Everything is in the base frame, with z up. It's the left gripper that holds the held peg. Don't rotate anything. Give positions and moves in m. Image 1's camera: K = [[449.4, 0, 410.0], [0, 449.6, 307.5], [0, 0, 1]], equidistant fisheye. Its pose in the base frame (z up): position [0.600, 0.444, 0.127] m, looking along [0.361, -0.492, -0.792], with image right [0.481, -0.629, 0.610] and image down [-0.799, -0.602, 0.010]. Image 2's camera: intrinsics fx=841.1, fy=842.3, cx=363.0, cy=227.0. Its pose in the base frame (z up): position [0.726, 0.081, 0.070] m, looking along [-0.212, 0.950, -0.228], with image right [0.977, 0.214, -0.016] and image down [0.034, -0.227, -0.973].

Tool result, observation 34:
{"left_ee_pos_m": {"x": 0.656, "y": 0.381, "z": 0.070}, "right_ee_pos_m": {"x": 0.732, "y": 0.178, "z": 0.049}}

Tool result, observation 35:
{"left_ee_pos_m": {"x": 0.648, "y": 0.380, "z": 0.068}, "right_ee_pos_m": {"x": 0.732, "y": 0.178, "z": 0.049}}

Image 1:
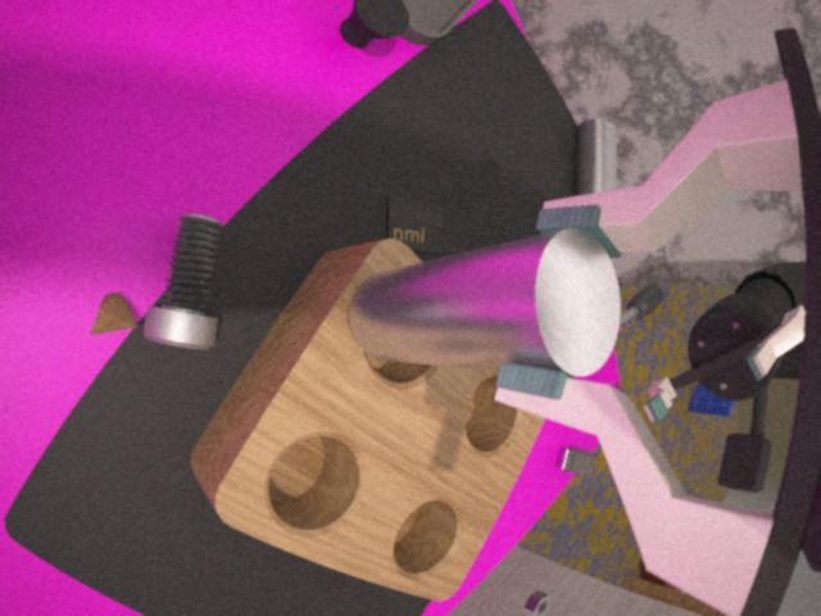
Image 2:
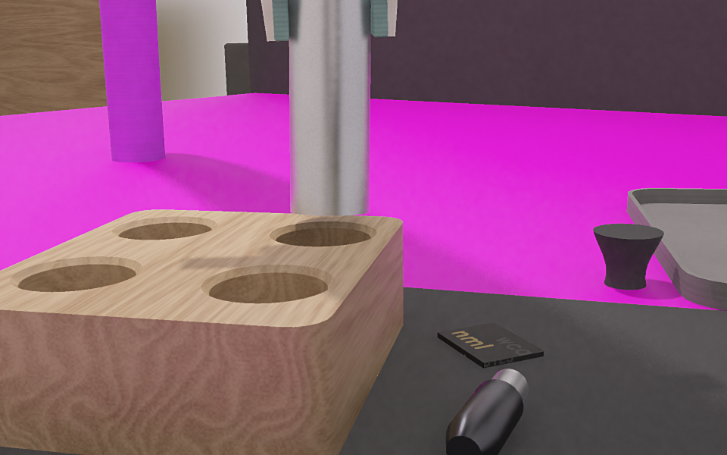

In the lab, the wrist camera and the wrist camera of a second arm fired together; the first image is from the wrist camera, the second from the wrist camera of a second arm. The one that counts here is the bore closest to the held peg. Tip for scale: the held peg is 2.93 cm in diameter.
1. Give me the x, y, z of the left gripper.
{"x": 0.648, "y": 0.380, "z": 0.068}
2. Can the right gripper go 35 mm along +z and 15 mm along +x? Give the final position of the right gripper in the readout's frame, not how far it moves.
{"x": 0.747, "y": 0.178, "z": 0.084}
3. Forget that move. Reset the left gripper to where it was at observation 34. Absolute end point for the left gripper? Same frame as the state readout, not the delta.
{"x": 0.656, "y": 0.381, "z": 0.070}
